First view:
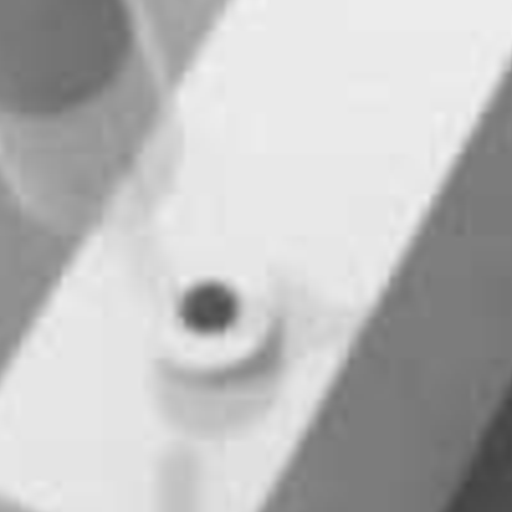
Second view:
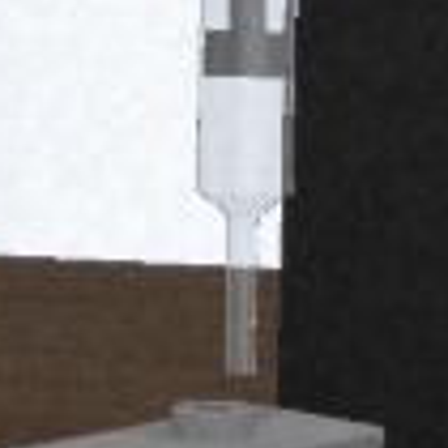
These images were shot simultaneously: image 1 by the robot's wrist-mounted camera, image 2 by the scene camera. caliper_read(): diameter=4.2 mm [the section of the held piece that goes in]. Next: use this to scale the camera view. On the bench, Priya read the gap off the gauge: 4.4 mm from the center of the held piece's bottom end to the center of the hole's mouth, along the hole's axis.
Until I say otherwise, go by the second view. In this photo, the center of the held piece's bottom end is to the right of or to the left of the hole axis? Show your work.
Bottom at (239, 373), hole at (212, 407)
Gap along the axis ≈ 4.4 mm
Pushed straight in, it lands at (239, 407)
Its miss has a component of 26.3 px right
Scale that way ≈ 7.79 px/mm
Offset = 26.3 / 7.79 = 3.4 mm
Answer: Right
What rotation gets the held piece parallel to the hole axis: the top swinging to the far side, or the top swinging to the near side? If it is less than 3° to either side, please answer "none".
Near side
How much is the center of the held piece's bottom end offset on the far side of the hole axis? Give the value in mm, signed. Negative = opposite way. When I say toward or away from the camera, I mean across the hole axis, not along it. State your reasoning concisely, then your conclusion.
The second view: bottom at (239, 373), hole at (212, 407)
The first view: bottom at (158, 297), hole at (209, 308)
Let g be the gap along the axis, d the offset away from the second view's camera, and s the offset to the right in the second view
s ≈ 3.4 mm
In the second view it looks 4.5 mm out along the axis: 0.98 g + 0.19 d = 4.5
In the first view it looks 2.0 mm out along the axis: 0.52 g - 0.85 d + 0.07 s = 2.0
Solving: g = 4.5 mm, d = 0.7 mm
Answer: 0.7
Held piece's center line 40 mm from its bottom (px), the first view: (37, 19)
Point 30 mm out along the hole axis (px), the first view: (129, 87)
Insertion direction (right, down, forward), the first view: [0.14, 0.39, 0.91]
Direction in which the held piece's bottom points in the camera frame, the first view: [0.12, 0.31, 0.94]
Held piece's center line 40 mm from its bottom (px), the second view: (246, 61)
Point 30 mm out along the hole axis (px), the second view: (217, 175)
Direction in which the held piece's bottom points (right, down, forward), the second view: [-0.02, 1.00, -0.03]
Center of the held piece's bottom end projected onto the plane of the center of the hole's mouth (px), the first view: (169, 325)
